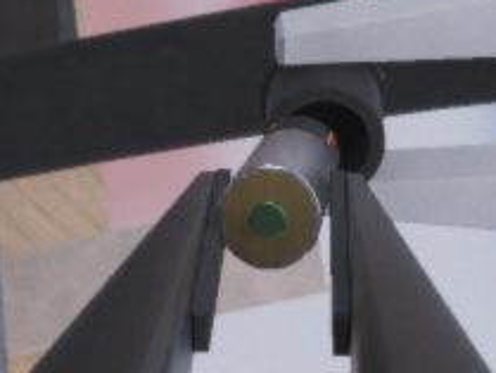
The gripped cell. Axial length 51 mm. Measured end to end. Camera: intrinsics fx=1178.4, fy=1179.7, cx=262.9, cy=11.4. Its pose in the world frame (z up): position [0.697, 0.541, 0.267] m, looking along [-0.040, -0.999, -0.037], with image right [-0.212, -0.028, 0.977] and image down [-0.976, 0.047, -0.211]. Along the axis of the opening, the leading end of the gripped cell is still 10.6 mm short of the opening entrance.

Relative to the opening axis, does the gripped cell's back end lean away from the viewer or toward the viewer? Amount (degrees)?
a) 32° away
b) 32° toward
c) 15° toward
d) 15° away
c

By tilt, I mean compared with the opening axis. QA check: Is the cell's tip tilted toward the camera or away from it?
The tip is tilted 15° away from the camera.

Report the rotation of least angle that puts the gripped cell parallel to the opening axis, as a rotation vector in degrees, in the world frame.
[1, 1, 15]

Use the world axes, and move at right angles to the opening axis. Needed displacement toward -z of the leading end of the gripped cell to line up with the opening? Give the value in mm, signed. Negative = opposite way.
-3.9

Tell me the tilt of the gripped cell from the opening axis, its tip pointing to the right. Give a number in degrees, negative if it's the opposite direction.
4

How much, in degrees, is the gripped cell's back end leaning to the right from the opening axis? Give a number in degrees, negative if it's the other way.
-4

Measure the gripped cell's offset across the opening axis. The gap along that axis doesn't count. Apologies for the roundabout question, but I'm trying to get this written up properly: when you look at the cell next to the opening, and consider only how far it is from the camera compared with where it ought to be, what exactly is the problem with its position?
It's too close to the camera

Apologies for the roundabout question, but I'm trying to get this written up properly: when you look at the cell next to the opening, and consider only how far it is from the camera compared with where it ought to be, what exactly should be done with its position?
Move it farther from the camera

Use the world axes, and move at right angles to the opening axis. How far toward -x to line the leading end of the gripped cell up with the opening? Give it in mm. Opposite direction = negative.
3.2
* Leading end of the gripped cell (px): (299, 155)
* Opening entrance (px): (324, 143)
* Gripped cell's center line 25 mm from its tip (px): (286, 183)
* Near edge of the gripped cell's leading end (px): (300, 115)
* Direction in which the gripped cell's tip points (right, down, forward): [0.11, -0.05, 0.99]
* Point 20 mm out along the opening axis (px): (324, 192)
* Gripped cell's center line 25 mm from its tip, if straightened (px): (296, 222)
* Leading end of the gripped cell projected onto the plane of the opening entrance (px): (300, 131)
